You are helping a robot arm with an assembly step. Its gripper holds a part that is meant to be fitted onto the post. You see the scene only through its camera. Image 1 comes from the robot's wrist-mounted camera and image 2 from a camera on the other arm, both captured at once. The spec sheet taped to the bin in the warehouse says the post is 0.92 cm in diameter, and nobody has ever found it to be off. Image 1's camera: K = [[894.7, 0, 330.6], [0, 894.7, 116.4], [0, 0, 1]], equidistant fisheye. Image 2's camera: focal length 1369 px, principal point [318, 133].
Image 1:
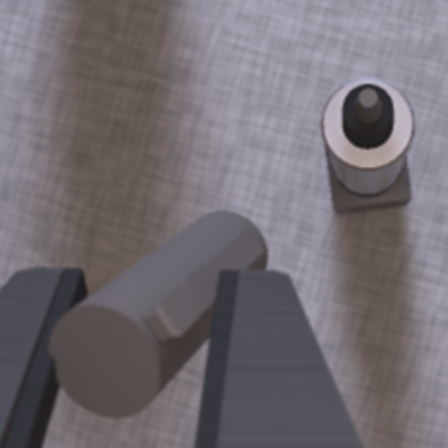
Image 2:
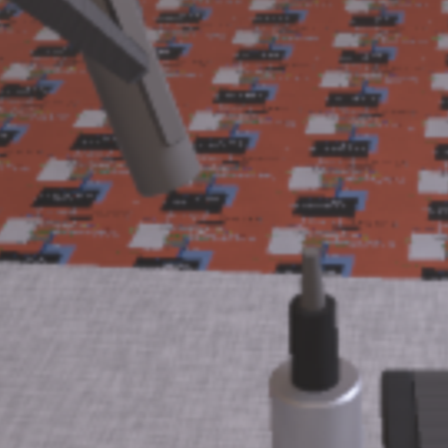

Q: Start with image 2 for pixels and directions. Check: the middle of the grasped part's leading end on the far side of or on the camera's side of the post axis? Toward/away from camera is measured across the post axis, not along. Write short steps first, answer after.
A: Bottom at [170, 182], post at [310, 251]
Gap along the axis ≈ 5.8 mm
Pushed straight on, it lands at [172, 210]
Its miss has a component of 49.9 px away from the camera
Scale that way ≈ 2.7 px/mm
Offset = 49.9 / 2.7 = 18.5 mm
Answer: Far side
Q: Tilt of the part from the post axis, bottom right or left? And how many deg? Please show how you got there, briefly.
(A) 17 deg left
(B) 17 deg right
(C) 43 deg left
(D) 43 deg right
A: Bottom at [170, 182]
30 mm back along its center line: [108, 29]
If it were straight, that would be at [157, 26]
The difference has a component of 50.5 px left
At about 5.76 px/mm, that's 50.5 / 5.76 = 8.8 mm
Its tail end leans asin(8.8 / 30) = 17° that way, so its bottom points right
Answer: B
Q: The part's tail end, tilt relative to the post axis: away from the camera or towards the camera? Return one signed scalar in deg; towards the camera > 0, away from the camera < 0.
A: -8
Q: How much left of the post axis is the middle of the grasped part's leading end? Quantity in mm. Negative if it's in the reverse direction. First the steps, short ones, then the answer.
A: Bottom at [170, 182], post at [310, 251]
Gap along the axis ≈ 5.8 mm
Pushed straight on, it lands at [172, 210]
Its miss has a component of 135.6 px left
Scale that way ≈ 5.61 px/mm
Offset = 135.6 / 5.61 = 24.2 mm
Answer: 24.2
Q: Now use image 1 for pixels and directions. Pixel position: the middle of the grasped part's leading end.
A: [226, 252]
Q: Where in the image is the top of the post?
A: [368, 97]
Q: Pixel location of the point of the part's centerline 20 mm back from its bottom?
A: [176, 298]
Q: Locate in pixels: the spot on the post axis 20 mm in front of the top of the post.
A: [368, 69]
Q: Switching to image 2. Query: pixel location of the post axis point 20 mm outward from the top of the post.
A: [307, 146]
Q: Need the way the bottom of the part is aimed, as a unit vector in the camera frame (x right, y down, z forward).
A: [0.33, 0.90, 0.29]
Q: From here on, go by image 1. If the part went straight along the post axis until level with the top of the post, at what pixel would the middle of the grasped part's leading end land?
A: [232, 252]
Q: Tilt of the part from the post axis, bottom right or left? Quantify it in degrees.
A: 9 deg right
